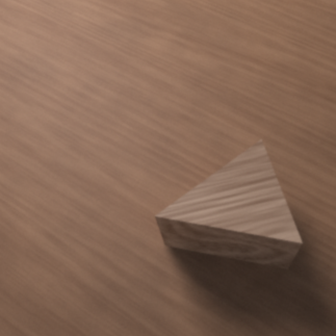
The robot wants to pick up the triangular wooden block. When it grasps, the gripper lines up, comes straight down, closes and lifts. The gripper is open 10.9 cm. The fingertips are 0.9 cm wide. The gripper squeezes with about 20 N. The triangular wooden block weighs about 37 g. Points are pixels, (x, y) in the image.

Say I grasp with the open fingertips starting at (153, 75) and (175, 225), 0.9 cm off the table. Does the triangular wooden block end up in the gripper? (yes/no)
no
